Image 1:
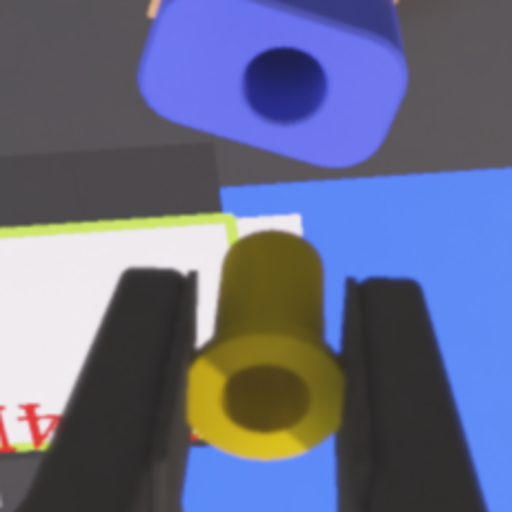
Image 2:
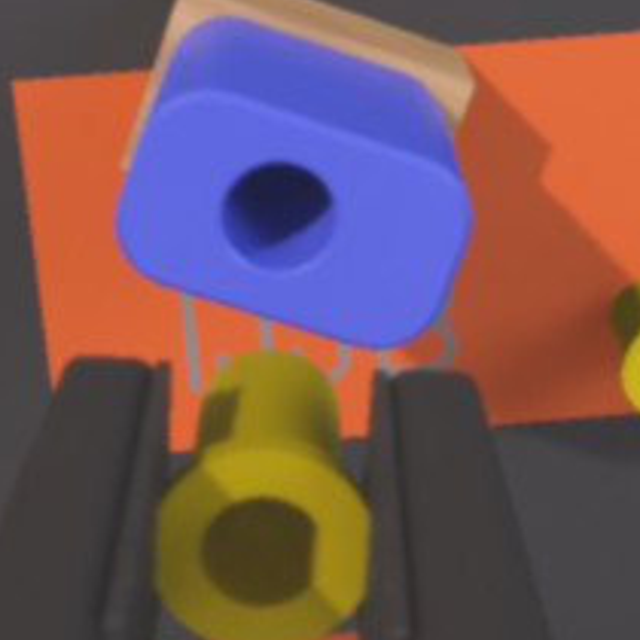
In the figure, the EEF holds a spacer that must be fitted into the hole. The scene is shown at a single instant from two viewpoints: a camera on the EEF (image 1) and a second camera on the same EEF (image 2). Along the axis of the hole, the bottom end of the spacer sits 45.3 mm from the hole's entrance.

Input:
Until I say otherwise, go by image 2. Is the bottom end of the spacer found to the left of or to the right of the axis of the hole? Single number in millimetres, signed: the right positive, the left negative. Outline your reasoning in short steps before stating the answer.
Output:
Tip at (270, 413), hole at (279, 218)
Gap along the axis ≈ 45.3 mm
Pushed straight in, it lands at (280, 218)
Its miss has a component of 1.8 px to the right
Scale that way ≈ 8.41 px/mm
Offset = 1.8 / 8.41 = 0.2 mm
Answer: +0.2

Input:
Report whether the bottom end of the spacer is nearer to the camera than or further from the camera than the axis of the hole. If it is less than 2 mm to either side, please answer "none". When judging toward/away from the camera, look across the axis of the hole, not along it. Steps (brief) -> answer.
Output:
Image 2: tip at (270, 413), hole at (279, 218)
Image 1: tip at (272, 271), hole at (284, 86)
Let g be the gap along the axis, d the offset away from image 2's camera, and s the offset to the right in image 2
s ≈ 0.2 mm
In image 2 it looks 16.7 mm out along the axis: 0.37 g + 0.93 d = 16.7
In image 1 it looks 21.7 mm out along the axis: 0.48 g - 0.88 d = 21.7
Solving: g = 45.2 mm, d = 0.0 mm
Answer: none
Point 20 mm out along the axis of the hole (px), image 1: (280, 154)
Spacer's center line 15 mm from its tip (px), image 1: (267, 365)
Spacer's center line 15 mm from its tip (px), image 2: (264, 514)
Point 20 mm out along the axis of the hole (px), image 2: (274, 290)
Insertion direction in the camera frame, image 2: [-0.03, -0.21, 0.98]
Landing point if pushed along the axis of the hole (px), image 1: (282, 86)
